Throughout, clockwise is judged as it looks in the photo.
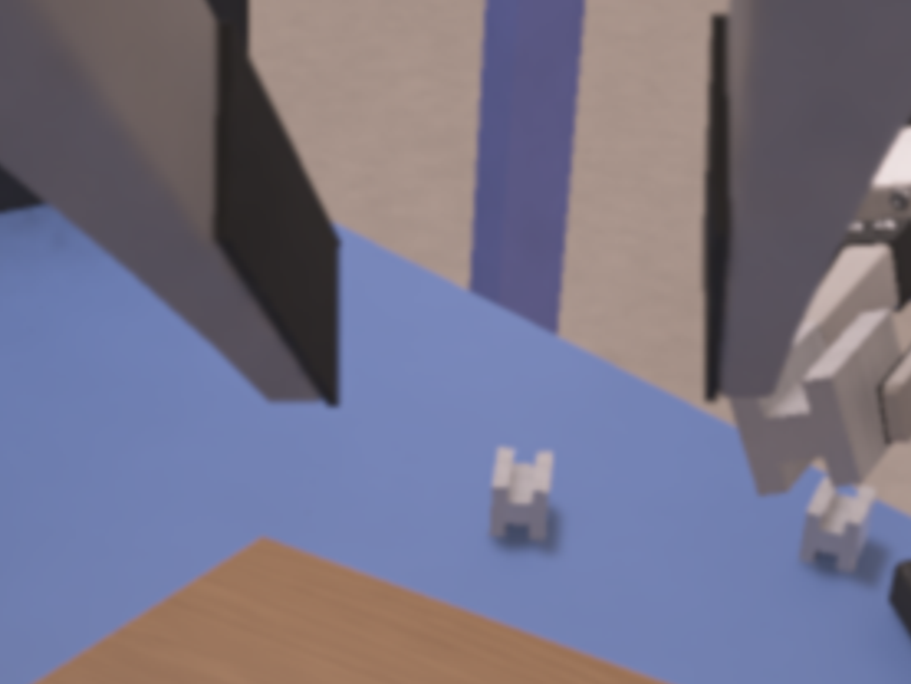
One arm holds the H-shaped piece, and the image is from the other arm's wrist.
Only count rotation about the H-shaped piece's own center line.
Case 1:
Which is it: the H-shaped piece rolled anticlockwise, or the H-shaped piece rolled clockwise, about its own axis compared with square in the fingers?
anticlockwise
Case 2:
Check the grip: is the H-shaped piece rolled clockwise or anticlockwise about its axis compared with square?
anticlockwise
